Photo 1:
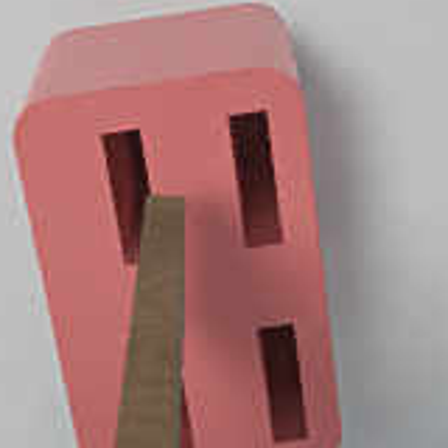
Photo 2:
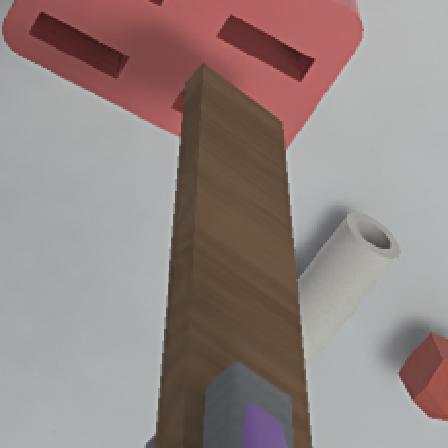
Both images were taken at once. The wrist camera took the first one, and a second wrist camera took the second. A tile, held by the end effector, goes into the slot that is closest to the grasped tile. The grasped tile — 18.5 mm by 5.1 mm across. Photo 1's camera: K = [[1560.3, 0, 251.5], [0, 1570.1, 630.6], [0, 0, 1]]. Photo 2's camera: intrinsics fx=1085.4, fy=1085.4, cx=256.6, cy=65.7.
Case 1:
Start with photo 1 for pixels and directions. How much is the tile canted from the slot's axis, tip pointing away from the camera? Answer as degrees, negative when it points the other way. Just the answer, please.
1
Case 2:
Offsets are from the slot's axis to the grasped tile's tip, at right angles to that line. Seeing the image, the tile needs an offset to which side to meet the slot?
The left
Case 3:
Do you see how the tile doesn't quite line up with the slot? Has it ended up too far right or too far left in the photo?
It's ended up too far right.
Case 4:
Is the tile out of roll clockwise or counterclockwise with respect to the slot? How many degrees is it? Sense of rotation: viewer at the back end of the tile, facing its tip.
clockwise, 10 degrees
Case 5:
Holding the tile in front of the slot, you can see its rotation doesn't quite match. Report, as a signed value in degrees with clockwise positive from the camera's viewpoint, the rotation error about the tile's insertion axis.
+10 degrees
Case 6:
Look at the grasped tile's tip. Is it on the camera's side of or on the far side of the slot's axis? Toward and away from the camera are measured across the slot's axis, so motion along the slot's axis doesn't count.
far side
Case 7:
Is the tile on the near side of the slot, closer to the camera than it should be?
No
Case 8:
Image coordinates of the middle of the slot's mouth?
(132, 198)
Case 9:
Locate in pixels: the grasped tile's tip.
(165, 264)
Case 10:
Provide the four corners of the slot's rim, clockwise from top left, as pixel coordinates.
(100, 134), (140, 128), (162, 260), (124, 266)
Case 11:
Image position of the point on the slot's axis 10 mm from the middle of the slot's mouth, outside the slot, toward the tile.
(129, 220)
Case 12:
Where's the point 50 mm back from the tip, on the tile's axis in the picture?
(154, 410)
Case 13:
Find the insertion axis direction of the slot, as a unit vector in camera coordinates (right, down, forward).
[-0.03, -0.53, 0.85]
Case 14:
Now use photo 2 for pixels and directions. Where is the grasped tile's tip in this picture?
(234, 102)
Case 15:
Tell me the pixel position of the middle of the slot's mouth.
(266, 48)
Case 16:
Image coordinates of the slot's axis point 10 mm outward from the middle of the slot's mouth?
(266, 70)
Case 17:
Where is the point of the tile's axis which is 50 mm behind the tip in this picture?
(235, 274)
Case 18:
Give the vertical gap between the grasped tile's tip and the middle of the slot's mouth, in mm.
19 mm
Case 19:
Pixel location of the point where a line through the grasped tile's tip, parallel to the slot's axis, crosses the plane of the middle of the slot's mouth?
(236, 57)
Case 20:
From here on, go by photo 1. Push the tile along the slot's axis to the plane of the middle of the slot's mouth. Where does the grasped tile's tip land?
(168, 221)
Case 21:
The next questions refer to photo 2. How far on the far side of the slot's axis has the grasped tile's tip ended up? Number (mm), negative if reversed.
2
